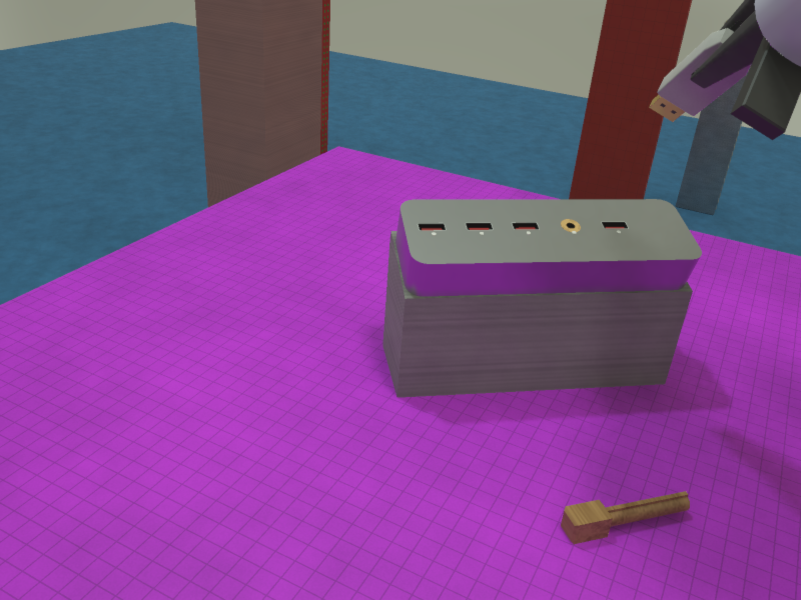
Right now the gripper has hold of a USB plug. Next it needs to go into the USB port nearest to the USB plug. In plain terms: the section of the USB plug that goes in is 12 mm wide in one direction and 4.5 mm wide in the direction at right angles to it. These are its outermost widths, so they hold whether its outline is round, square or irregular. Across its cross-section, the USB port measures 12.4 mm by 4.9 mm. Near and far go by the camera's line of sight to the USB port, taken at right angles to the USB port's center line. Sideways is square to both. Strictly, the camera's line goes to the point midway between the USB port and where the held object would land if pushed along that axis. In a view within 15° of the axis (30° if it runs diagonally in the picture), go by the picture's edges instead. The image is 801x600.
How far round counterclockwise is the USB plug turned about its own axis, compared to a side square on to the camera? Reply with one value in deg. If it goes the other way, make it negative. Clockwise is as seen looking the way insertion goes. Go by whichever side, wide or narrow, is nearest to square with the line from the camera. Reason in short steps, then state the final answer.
Across its tip, its midline runs from (650, 103) to (674, 118)
Square to the camera, that would run from (653, 100) to (672, 121)
So it's rolled about 20° counterclockwise
Final answer: 20
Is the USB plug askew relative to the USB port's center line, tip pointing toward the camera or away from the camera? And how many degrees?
25° away
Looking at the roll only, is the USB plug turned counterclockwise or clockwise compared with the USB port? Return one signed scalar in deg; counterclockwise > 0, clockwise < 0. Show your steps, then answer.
Across its tip, its midline runs from (650, 103) to (674, 118)
Matched to the USB port, that would run from (649, 110) to (675, 111)
So it's rolled about 31° clockwise
Final answer: -31
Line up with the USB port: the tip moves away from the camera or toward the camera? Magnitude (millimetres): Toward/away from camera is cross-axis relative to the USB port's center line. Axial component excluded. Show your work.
Tip at (662, 111), USB port at (614, 225)
Gap along the axis ≈ 66.1 mm
Pushed straight in, it lands at (612, 230)
Its miss has a component of 5.1 px toward the camera
Scale that way ≈ 1.23 px/mm
Offset = 5.1 / 1.23 = 4.1 mm
Final answer: 4.1 mm away
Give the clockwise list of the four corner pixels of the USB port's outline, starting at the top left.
(601, 222), (624, 222), (628, 228), (604, 228)
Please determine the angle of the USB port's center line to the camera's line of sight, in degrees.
54
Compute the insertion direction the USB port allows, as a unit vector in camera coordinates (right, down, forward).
[-0.11, 0.69, 0.71]
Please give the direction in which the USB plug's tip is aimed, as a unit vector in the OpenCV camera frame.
[-0.22, 0.23, 0.95]
